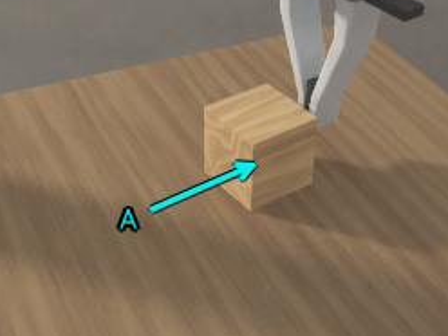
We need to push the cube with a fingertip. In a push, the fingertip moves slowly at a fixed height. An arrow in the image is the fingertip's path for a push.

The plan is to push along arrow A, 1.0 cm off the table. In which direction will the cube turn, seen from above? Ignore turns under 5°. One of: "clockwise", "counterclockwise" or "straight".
straight
